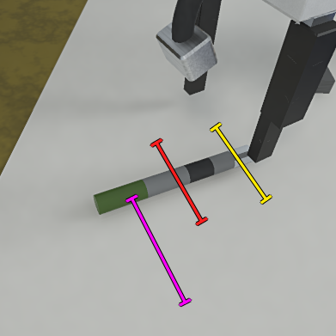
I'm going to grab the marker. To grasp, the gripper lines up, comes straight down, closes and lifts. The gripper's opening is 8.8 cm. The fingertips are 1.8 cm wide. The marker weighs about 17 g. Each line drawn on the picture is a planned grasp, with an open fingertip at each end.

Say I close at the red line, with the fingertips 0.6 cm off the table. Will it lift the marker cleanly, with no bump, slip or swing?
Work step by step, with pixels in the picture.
Open fingertips: (156, 142) and (201, 221)
Way in: clear.
The fingers overlap it by 1.0 cm from their tips.
Width at the pads: 1.6 cm
Once gripped, the pads press on it about 5° from head-on.
Weight: about 17 g
Center of mass: (177, 177), 0.0 cm horizontally from the middle of where it's gripped
The pads can hold that.
Answer: Yes.
